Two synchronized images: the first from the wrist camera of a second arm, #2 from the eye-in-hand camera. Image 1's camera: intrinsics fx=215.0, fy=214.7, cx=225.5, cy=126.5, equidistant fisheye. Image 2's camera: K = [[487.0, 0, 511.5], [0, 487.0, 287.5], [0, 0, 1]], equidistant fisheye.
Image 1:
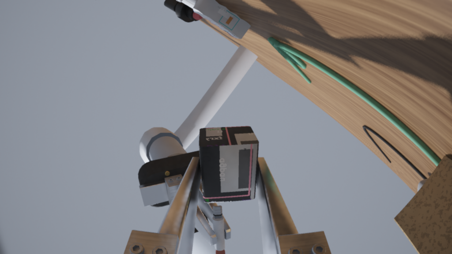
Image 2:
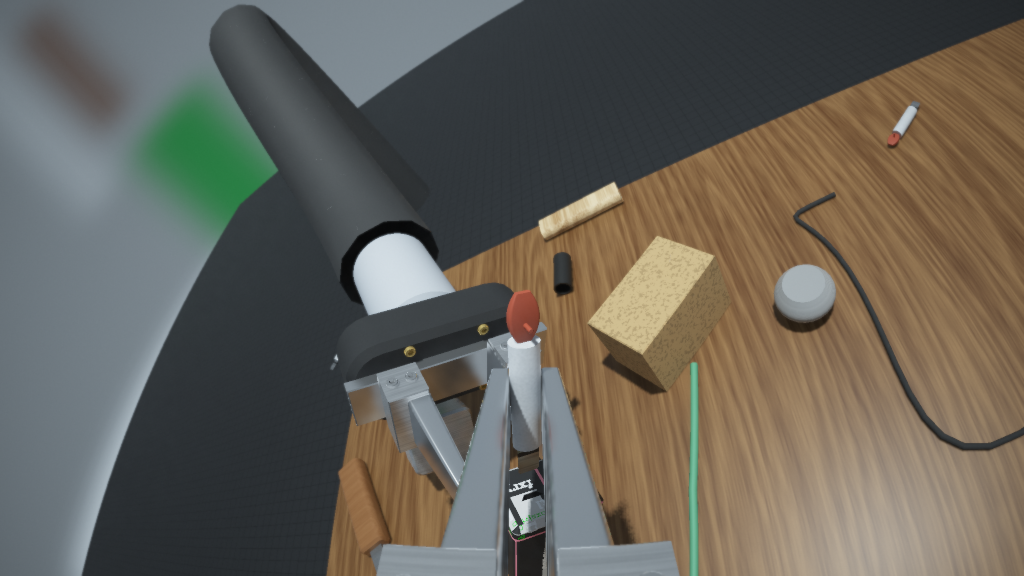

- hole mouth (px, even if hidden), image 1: [219, 190]
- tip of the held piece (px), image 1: [217, 206]
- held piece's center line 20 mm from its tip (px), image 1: [218, 226]
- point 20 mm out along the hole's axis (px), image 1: [220, 211]
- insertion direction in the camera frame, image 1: [-0.01, -0.93, -0.37]
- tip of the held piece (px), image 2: [527, 469]
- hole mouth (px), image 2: [531, 495]
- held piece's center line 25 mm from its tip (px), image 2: [525, 403]
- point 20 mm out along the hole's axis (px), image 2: [533, 455]
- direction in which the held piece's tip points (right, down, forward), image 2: [0.04, 0.91, 0.41]
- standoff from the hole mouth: 15.3 mm
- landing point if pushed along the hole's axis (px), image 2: [527, 499]
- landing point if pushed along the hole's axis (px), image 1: [216, 189]
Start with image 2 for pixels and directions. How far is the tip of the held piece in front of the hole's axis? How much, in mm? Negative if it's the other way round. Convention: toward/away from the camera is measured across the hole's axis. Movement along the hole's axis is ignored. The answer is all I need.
1.8
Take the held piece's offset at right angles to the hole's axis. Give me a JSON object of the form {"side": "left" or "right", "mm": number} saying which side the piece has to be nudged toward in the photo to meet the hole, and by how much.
{"side": "right", "mm": 1.4}
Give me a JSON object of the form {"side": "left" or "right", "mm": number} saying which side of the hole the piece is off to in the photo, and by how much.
{"side": "left", "mm": 1.4}
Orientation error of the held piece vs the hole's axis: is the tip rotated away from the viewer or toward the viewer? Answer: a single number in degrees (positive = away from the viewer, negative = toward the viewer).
-5
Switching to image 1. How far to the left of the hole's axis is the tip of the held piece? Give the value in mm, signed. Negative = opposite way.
2.1
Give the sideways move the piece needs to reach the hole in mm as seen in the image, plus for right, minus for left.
+2.1 mm
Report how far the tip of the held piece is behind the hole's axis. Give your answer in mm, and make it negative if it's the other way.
1.0
